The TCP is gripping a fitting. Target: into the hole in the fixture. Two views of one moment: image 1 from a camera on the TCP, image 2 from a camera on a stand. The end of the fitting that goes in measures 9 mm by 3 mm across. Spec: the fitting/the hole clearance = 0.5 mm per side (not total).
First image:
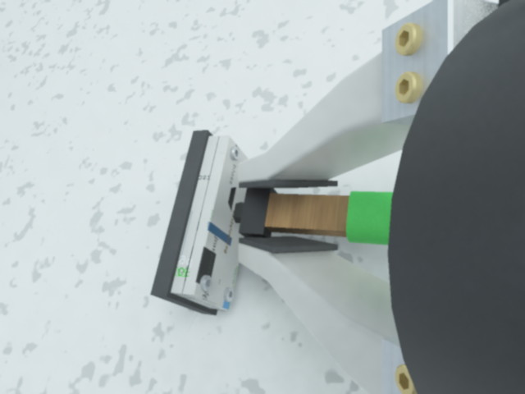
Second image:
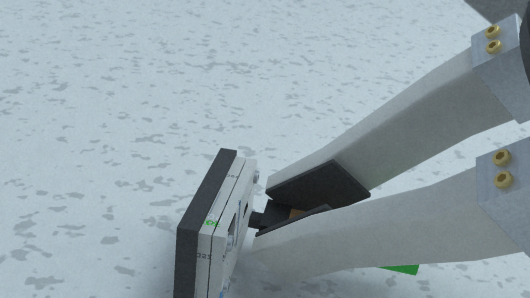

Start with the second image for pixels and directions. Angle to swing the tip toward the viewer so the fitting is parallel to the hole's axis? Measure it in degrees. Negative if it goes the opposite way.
-1
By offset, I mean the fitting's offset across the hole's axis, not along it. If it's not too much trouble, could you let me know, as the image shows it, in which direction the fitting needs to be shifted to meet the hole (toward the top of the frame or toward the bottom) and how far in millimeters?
Toward the top of the frame, 3.2 mm
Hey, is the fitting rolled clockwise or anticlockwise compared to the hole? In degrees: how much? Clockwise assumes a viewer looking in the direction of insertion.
3 degrees anticlockwise
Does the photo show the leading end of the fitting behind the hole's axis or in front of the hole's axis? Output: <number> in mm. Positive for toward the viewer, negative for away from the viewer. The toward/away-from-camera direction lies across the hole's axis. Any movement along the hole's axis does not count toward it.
5.1
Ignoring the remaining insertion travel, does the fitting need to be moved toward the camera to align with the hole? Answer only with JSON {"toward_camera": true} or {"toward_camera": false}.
{"toward_camera": false}
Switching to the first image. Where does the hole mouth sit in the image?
(231, 197)
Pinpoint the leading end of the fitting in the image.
(235, 211)
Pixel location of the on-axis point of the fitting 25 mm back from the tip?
(294, 214)
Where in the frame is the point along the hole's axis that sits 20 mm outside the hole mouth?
(276, 197)
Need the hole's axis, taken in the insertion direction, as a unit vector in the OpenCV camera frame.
[-0.91, -0.01, 0.41]
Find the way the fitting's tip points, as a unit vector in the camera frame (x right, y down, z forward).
[-0.93, -0.03, 0.37]
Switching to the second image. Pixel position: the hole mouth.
(245, 208)
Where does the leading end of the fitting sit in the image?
(250, 217)
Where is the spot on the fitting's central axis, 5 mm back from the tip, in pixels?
(262, 220)
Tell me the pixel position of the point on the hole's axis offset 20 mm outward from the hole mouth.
(294, 217)
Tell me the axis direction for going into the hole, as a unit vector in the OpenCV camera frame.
[-0.98, -0.15, 0.10]
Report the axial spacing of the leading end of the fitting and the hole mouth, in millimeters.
2.9
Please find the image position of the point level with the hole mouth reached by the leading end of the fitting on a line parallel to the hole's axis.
(242, 216)
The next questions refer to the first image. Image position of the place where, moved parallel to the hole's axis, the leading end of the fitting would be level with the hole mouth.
(229, 211)
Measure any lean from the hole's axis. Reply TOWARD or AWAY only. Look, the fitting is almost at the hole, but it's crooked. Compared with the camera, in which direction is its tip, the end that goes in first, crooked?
TOWARD
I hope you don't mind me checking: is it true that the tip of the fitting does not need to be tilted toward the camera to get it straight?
Yes
